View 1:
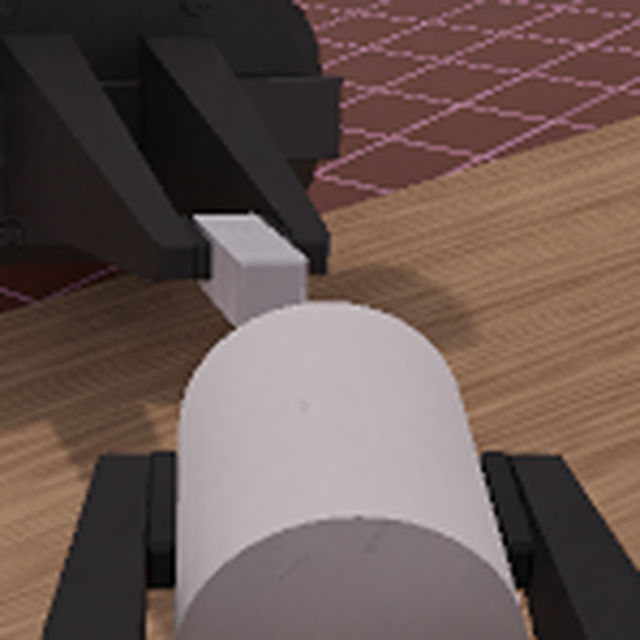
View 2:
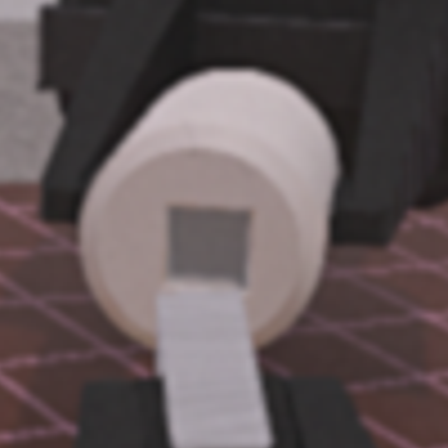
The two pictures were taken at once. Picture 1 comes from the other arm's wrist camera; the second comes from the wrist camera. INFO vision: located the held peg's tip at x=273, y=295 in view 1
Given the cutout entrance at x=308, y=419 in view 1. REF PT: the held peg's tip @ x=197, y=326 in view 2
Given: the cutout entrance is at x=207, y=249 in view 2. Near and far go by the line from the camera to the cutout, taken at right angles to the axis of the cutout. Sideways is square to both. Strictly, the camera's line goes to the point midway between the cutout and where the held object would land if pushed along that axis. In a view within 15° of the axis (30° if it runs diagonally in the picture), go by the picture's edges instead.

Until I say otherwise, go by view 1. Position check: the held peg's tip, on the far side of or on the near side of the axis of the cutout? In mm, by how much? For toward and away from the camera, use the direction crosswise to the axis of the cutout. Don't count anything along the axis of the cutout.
0 mm
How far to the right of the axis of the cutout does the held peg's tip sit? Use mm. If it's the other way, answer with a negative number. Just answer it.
-2
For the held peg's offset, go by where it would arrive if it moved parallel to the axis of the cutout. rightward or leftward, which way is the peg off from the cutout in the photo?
leftward
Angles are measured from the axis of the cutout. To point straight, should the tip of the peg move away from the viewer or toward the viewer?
away
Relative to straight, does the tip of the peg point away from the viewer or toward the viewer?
toward
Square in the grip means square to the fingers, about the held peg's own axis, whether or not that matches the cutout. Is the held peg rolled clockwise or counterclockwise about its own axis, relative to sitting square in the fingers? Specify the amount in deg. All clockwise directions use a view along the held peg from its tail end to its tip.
0 deg
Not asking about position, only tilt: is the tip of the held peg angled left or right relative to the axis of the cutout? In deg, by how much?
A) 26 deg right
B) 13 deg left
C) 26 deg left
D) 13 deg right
D
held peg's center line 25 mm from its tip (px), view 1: x=224, y=246
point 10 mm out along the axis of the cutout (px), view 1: x=302, y=369
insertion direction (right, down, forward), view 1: [0.00, 0.51, -0.86]
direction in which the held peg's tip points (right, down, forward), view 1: [0.20, 0.33, -0.92]
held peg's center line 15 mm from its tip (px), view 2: x=210, y=413
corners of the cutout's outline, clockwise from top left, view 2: x=168, y=206, x=250, y=212, x=245, y=291, x=164, y=285
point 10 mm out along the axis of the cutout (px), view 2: x=195, y=274
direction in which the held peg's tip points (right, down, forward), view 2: [-0.02, -0.50, 0.87]
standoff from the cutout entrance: 27 mm
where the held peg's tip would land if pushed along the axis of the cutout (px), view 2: x=228, y=250
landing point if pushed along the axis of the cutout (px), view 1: x=284, y=418
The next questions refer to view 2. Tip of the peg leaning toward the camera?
Yes
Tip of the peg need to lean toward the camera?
No
